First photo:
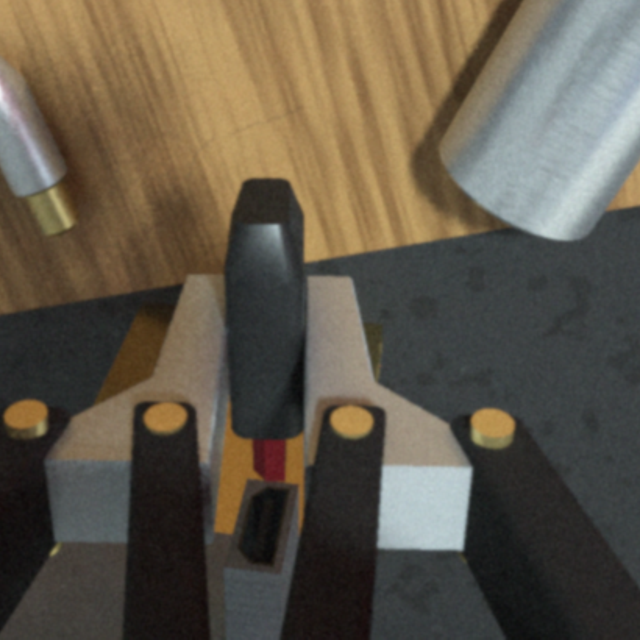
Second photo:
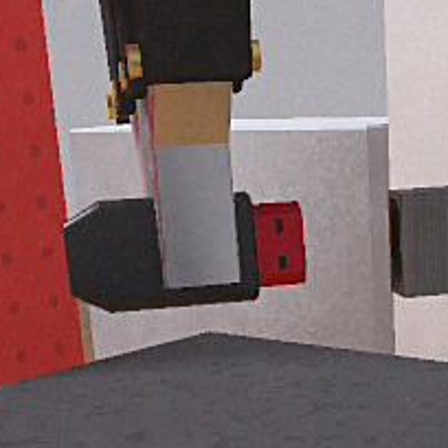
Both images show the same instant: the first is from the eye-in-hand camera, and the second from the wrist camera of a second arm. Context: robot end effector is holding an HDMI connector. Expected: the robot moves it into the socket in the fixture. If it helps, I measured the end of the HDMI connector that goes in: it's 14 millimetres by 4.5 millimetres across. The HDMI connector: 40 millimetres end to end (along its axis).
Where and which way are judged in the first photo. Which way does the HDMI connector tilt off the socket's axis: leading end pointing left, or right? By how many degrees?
0.6° right

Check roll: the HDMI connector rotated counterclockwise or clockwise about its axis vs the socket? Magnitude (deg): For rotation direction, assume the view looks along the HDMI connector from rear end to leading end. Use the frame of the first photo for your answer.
7.7° counterclockwise

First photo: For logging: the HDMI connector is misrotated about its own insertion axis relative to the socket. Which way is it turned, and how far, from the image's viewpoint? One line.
counterclockwise 7.7 degrees

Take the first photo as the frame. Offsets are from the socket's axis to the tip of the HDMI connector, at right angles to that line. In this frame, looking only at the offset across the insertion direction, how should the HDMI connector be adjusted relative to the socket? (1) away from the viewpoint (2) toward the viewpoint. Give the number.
1

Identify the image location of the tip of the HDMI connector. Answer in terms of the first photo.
[270, 446]

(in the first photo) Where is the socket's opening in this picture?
[263, 524]

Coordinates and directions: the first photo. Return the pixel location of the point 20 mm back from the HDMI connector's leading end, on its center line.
[267, 332]

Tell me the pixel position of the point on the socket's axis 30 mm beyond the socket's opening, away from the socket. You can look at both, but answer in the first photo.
[260, 364]

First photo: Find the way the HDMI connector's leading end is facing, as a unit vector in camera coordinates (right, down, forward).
[0.01, 0.89, 0.46]

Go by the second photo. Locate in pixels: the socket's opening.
[396, 243]

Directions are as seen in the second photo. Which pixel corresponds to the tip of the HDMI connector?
[301, 242]

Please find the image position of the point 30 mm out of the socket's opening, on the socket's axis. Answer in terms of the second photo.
[228, 257]

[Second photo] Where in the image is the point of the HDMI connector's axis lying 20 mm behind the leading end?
[187, 251]

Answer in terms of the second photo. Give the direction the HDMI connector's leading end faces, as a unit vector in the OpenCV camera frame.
[0.96, -0.13, 0.25]

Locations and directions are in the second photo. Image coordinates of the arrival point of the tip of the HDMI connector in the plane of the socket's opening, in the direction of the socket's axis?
[393, 235]

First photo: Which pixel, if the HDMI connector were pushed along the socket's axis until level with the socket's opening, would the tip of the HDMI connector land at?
[271, 532]

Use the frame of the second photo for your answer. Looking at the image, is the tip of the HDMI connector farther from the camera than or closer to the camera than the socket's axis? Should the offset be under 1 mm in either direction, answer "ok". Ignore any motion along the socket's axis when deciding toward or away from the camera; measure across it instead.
Farther

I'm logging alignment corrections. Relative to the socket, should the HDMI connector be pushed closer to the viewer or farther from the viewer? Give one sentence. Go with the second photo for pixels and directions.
It should be pushed closer to the viewer.
